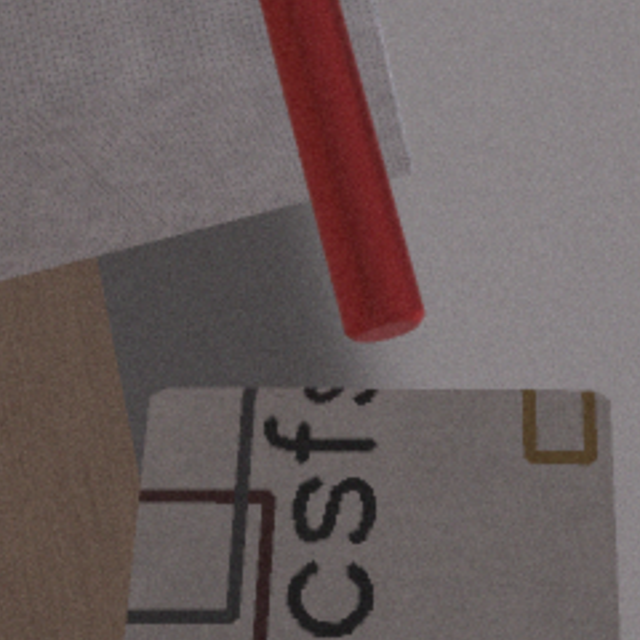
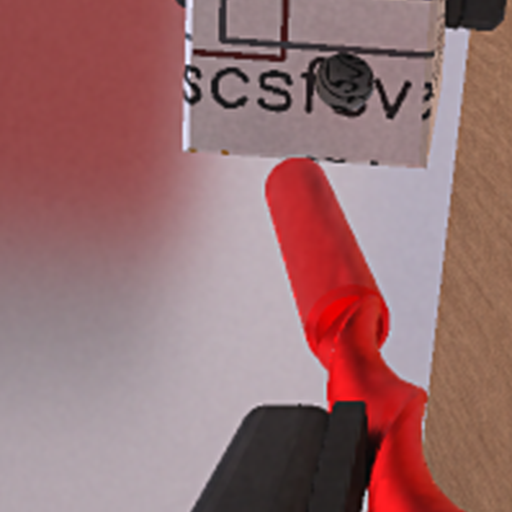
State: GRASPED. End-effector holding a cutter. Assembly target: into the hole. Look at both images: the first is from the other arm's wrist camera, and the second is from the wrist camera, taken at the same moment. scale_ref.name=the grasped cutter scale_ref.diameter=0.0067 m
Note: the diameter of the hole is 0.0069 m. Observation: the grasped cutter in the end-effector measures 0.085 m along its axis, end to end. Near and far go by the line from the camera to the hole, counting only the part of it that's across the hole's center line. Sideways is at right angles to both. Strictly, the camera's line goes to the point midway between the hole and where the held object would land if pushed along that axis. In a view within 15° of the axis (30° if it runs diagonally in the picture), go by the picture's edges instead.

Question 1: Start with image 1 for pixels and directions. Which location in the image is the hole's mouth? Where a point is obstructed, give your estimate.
(330, 436)

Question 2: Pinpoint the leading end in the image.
(387, 332)

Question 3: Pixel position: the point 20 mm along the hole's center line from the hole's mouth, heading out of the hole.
(342, 184)

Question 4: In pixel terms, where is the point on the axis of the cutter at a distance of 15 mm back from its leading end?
(342, 162)

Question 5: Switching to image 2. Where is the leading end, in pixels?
(295, 186)

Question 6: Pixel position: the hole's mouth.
(344, 82)

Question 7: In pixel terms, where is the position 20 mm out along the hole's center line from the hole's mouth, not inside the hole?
(316, 149)

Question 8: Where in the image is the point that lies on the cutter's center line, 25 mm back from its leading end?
(326, 269)

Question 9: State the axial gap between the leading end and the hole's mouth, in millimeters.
10.9

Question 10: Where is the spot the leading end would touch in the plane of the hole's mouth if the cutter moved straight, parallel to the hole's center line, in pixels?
(312, 147)

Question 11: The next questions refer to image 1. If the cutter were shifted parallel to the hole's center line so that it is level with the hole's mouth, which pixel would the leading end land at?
(383, 465)

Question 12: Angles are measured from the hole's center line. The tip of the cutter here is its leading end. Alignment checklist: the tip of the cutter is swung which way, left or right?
right

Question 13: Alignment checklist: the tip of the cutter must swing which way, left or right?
left

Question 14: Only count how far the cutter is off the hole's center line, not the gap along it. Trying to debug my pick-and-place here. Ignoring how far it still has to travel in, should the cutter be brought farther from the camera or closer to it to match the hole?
Closer

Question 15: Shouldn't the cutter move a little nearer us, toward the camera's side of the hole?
Yes

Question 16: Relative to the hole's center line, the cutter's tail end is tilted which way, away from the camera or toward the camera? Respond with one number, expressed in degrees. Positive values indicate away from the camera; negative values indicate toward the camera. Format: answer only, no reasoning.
-7

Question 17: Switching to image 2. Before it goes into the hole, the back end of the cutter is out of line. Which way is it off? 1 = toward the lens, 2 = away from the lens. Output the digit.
1
